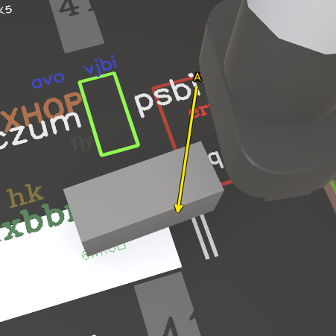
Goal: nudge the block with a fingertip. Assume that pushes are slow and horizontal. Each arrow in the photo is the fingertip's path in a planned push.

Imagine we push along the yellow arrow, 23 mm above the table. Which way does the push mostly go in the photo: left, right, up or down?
down

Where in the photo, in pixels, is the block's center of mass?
(142, 200)

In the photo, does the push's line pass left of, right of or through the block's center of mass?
Right of it

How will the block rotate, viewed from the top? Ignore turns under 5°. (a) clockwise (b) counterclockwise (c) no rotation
a
